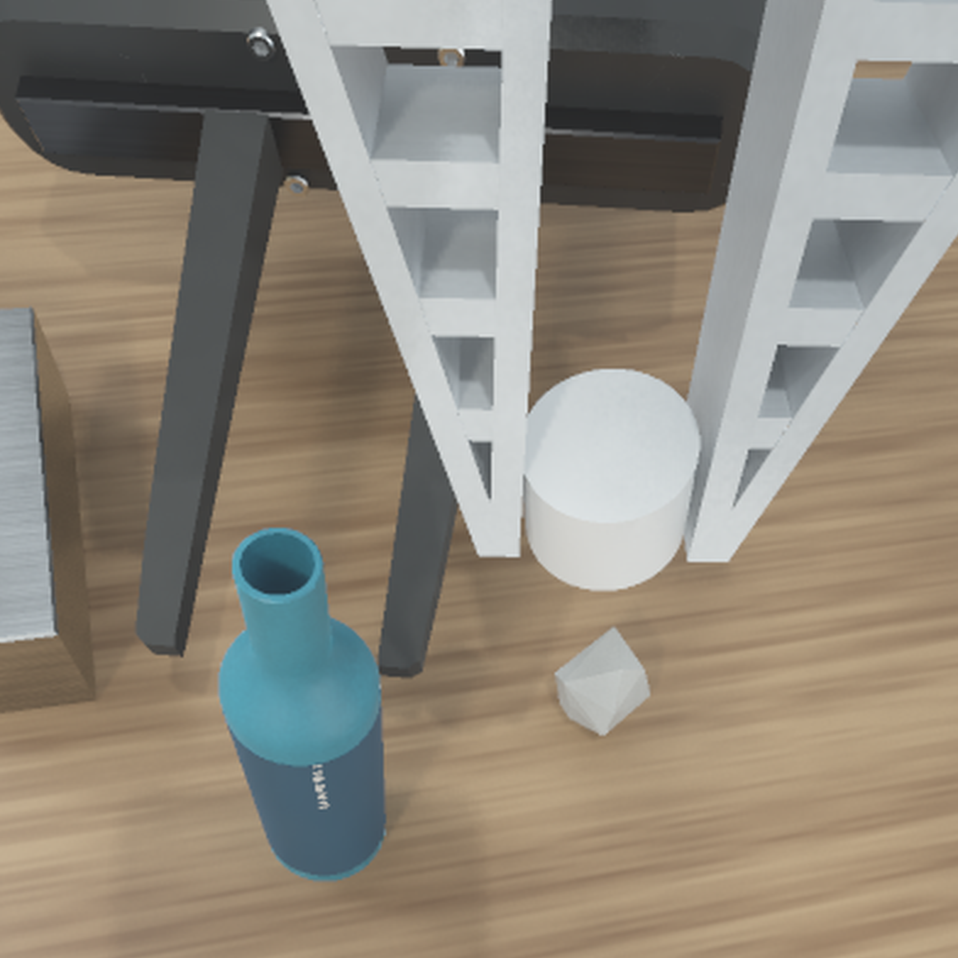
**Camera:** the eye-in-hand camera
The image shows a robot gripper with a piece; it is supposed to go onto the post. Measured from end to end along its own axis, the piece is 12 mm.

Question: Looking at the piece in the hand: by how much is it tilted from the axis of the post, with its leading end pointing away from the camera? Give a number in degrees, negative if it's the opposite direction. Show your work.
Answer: Leading end at (605, 521)
10 mm back along its center line: (608, 455)
If it were straight, that would be at (626, 447)
The difference has a component of 7.8 px toward the camera
At about 8.9 px/mm, that's 7.8 / 8.9 = 0.9 mm
Its top leans asin(0.9 / 10) = 5° that way, so its leading end points away from the camera
=> 5
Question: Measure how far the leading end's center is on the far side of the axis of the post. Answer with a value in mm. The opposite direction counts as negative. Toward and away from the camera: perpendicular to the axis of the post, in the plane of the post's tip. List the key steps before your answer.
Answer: Leading end at (605, 521), post at (277, 563)
Gap along the axis ≈ 24.1 mm
Pushed straight on, it lands at (566, 650)
Its miss has a component of 70.9 px toward the camera
Scale that way ≈ 6.95 px/mm
Offset = 70.9 / 6.95 = 10.2 mm
=> -10.2
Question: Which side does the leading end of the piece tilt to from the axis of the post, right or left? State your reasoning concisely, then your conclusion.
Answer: Leading end at (605, 521)
10 mm back along its center line: (608, 455)
If it were straight, that would be at (626, 447)
The difference has a component of 18.2 px left
At about 10.99 px/mm, that's 18.2 / 10.99 = 1.7 mm
Its top leans asin(1.7 / 10) = 10° that way, so its leading end points right
=> Right
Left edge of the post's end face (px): (231, 561)
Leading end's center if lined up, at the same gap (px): (249, 415)
